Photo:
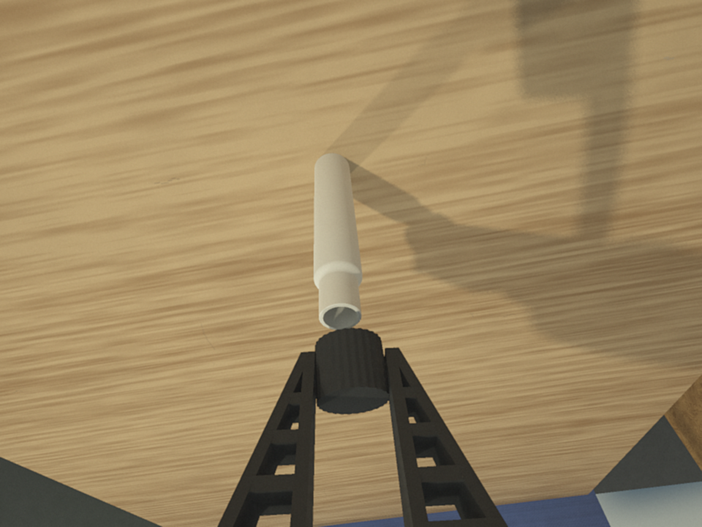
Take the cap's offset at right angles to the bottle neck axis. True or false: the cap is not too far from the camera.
False

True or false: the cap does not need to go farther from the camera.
True

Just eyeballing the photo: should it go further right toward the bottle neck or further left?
It should go further left.

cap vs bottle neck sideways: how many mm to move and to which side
2 mm, left

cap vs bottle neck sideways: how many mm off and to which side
2 mm, right

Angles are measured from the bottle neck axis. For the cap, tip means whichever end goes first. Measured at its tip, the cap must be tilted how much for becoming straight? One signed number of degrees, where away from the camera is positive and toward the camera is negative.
+6°
